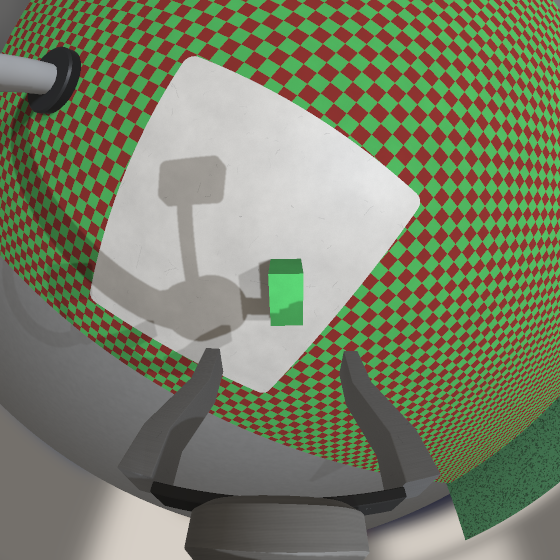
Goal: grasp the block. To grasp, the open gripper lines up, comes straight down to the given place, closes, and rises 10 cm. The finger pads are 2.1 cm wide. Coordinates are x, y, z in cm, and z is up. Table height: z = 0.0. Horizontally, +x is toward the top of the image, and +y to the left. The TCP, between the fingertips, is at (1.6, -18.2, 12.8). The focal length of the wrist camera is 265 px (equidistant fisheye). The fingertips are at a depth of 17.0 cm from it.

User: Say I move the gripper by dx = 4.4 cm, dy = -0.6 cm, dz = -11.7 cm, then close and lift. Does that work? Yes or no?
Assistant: No
